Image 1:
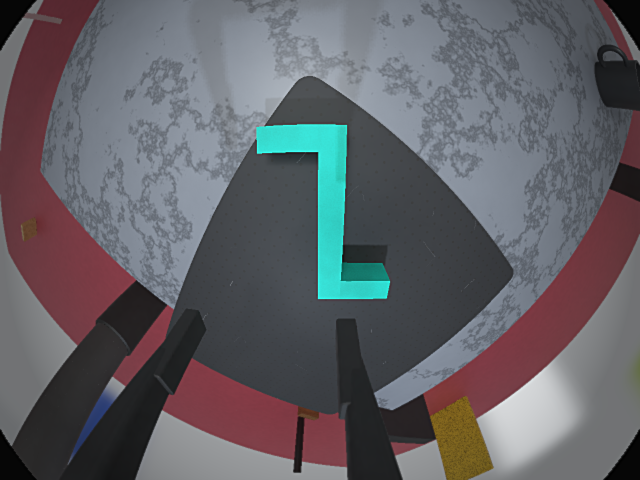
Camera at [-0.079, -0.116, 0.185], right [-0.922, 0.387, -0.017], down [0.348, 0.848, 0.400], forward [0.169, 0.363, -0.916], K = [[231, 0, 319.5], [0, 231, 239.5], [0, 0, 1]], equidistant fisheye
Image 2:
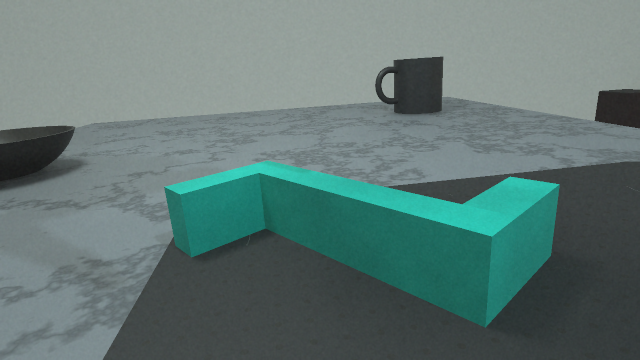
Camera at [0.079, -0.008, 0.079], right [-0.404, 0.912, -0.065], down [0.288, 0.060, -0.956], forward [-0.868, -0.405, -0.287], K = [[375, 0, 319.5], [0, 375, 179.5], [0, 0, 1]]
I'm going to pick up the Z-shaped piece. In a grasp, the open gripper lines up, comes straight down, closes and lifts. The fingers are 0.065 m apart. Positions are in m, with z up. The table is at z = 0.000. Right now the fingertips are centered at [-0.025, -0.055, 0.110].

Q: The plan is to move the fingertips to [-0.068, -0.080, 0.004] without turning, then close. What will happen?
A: It's held firmly, and lifts cleanly.
